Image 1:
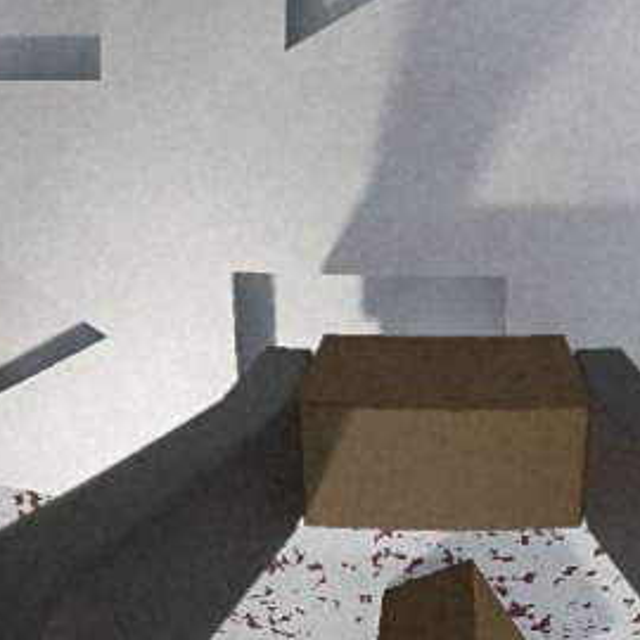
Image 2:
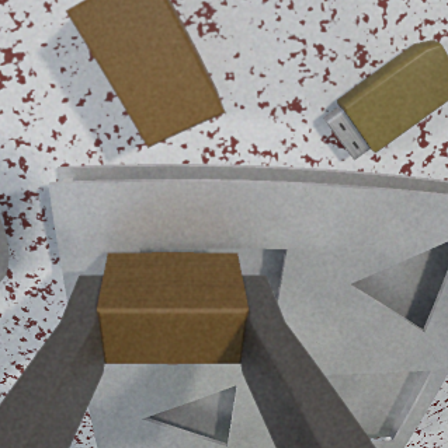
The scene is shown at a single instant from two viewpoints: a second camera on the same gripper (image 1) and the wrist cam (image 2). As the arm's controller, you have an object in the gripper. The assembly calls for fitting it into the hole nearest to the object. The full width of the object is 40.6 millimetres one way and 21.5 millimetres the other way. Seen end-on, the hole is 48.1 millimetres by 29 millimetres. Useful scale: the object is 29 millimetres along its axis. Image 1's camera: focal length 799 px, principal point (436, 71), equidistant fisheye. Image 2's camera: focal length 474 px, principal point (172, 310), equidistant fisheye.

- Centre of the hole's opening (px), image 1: (367, 353)
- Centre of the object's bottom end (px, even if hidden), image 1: (443, 391)
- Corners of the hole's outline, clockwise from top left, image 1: (230, 270), (506, 276), (502, 426), (239, 418)
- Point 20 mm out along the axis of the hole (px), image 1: (355, 399)
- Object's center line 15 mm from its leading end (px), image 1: (443, 429)
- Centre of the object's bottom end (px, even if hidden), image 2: (172, 278)
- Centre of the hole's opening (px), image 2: (212, 283)
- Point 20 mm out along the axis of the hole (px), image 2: (216, 323)
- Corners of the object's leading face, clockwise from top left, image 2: (110, 253), (234, 253), (230, 302), (115, 302)
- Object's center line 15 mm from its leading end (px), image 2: (172, 308)
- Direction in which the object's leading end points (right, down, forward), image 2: [0.00, -0.65, 0.76]
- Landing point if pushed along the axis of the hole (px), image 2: (172, 271)
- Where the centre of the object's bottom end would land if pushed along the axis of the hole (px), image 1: (443, 381)
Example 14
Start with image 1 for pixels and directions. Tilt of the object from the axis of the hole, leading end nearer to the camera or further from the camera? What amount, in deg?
0°
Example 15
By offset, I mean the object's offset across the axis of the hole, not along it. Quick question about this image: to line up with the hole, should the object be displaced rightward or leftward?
It should be displaced leftward.
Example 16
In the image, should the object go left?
Yes
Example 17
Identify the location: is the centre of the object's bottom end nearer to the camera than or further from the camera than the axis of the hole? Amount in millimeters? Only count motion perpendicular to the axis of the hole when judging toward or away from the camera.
Further, 3.7 mm
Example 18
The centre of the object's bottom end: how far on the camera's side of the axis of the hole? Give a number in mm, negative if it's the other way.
-3.7
